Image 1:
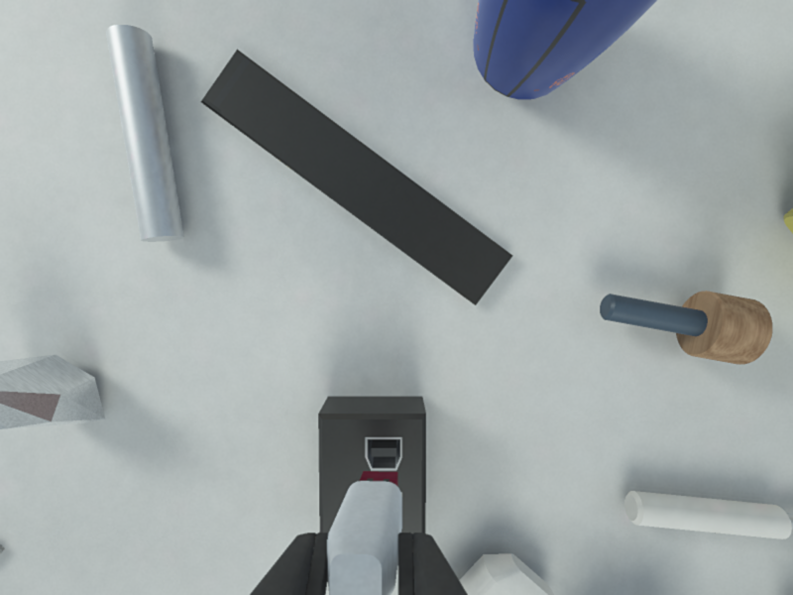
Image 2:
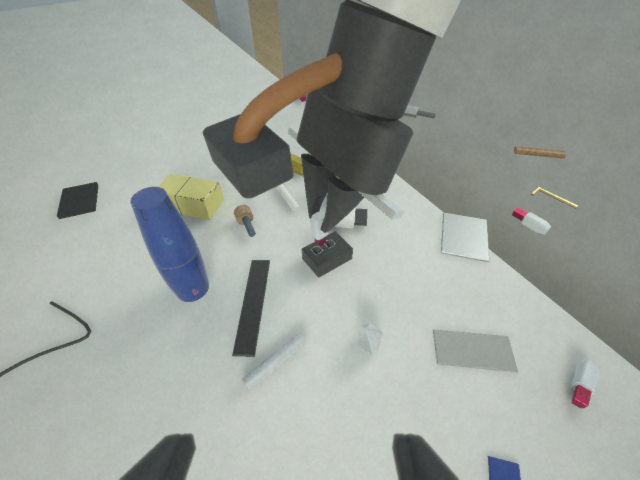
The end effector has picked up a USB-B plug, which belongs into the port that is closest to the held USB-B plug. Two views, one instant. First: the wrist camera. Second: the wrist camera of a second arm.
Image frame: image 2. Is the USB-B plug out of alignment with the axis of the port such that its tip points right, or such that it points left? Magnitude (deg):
right, 3°
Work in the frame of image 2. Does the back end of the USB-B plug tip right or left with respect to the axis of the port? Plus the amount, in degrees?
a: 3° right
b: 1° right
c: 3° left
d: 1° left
c
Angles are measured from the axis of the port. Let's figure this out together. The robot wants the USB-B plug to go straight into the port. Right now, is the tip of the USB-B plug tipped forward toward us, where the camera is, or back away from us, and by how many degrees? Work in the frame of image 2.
Back away from us, 7 degrees.
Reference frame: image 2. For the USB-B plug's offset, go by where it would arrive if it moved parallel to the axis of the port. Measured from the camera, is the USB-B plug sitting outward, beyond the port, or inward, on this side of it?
Outward
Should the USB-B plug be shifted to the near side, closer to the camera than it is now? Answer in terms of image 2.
Yes
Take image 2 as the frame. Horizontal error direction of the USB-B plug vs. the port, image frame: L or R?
R
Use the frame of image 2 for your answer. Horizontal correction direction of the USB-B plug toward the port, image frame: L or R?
L
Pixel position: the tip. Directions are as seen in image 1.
(380, 487)
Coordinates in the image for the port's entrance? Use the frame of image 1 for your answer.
(383, 453)
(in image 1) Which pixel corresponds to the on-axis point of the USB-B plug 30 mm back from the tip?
(361, 562)
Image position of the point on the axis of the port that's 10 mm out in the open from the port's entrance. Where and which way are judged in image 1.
(382, 472)
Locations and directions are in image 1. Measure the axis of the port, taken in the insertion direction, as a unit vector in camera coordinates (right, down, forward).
[0.00, -0.06, 1.00]
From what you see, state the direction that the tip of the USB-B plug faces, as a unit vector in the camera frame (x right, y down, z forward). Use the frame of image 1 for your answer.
[0.07, 0.05, 1.00]
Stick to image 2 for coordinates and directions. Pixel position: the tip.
(320, 241)
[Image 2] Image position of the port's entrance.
(316, 250)
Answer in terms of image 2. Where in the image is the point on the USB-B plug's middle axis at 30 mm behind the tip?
(318, 220)
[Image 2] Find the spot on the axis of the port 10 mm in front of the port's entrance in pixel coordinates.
(316, 242)
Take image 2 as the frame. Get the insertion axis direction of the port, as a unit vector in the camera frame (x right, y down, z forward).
[0.01, 0.68, 0.74]
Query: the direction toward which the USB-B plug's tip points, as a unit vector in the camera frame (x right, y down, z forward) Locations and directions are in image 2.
[0.06, 0.58, 0.81]
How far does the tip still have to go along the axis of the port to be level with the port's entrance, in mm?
9.0 mm
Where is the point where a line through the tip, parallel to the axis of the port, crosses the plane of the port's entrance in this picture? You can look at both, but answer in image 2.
(320, 248)
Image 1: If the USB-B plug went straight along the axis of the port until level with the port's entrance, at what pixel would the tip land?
(382, 468)
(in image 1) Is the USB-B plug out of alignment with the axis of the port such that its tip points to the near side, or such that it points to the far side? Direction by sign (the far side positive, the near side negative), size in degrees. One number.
6
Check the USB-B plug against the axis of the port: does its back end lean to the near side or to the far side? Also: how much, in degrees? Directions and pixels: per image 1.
near side, 6°
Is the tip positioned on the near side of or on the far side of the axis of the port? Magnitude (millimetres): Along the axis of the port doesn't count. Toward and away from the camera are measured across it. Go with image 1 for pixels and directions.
far side, 3.9 mm
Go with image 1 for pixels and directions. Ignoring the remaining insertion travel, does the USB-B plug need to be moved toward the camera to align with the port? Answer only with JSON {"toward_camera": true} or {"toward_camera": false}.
{"toward_camera": true}
